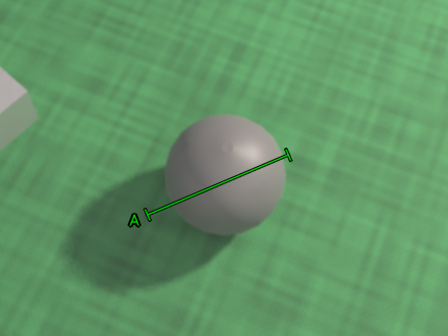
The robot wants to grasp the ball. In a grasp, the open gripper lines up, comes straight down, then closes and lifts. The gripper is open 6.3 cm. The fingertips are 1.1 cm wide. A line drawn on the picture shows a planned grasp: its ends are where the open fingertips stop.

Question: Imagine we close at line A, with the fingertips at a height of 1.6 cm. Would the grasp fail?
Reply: No.
